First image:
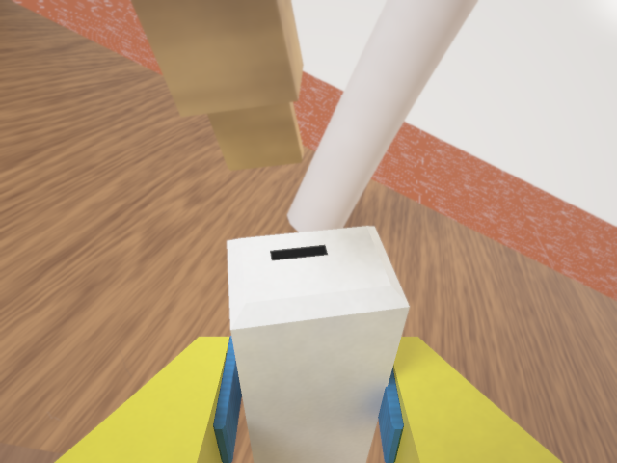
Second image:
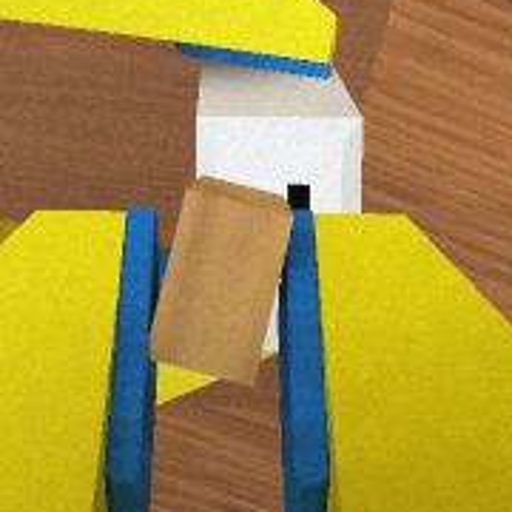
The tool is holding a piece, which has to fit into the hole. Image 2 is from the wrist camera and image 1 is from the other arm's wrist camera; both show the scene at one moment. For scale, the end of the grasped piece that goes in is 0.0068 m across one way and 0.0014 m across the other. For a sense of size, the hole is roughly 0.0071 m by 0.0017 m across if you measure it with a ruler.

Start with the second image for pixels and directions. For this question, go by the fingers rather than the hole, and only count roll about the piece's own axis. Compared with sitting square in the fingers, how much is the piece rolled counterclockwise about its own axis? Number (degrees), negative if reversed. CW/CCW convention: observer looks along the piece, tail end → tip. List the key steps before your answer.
Across its tip, its midline runs from [219, 237] to [237, 242]
Square in the fingers, that would run from [219, 239] to [238, 239]
So it's rolled about 14° clockwise
Answer: -14

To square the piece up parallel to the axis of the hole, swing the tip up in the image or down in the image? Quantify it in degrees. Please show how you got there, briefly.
Tip at [228, 239]
20 mm back along its center line: [222, 269]
If it were straight, that would be at [230, 339]
The difference has a component of 66.9 px up in the image
At about 16.76 px/mm, that's 66.9 / 16.76 = 4.0 mm
Its tail end leans asin(4.0 / 20) = 12° that way, so its tip points down in the image
Answer: Up, 12 degrees

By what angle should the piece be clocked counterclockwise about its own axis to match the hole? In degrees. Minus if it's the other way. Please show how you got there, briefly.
Across its tip, its midline runs from [219, 237] to [237, 242]
Matched to the hole, that would run from [219, 239] to [238, 239]
So it's rolled about 13° clockwise
Answer: 13

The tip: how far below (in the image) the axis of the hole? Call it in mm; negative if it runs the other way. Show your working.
Tip at [228, 239], hole at [298, 225]
Gap along the axis ≈ 18.0 mm
Pushed straight in, it lands at [228, 180]
Its miss has a component of 44.7 px up in the image
Scale that way ≈ 11.11 px/mm
Offset = 44.7 / 11.11 = 4.0 mm
Answer: -4.0

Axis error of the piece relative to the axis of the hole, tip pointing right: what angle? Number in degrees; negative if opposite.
1
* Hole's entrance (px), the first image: [298, 252]
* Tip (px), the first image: [266, 162]
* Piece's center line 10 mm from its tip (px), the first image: [233, 51]
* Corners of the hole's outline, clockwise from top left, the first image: [270, 250], [324, 245], [327, 254], [272, 260]
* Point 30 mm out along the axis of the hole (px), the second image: [325, 354]
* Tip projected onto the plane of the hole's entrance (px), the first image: [273, 293]
